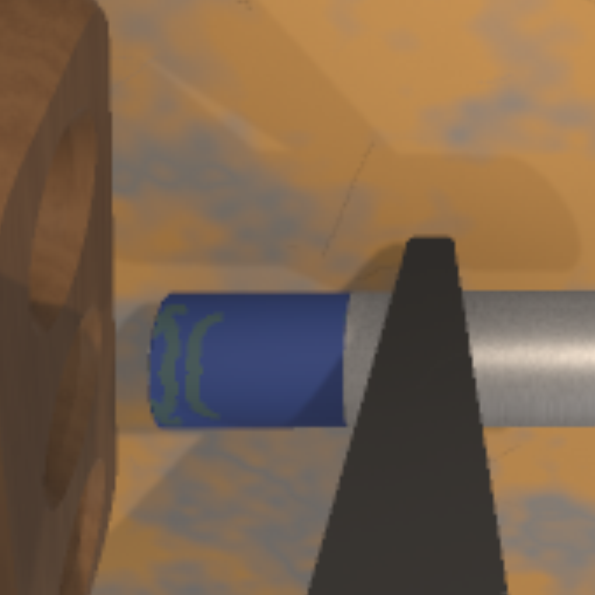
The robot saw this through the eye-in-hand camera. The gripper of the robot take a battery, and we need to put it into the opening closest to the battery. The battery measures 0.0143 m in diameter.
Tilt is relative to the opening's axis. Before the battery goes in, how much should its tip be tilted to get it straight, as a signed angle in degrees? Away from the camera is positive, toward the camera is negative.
-7°

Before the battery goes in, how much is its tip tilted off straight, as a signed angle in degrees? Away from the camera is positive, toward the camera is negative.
+7°

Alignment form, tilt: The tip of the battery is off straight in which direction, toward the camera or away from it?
The tip is off straight by 7° away from the camera.

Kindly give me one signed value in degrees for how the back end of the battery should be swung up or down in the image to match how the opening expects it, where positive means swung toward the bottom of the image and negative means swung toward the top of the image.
+6°

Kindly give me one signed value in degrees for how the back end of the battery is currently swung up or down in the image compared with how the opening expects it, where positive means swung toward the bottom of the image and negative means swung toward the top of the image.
-6°

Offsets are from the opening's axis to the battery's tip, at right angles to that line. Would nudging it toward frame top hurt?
Yes

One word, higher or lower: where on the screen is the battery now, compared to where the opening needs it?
higher

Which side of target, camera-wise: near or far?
Far.

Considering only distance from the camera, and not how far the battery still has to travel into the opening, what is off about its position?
It is too far from the camera

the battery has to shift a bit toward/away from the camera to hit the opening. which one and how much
toward, 4 mm
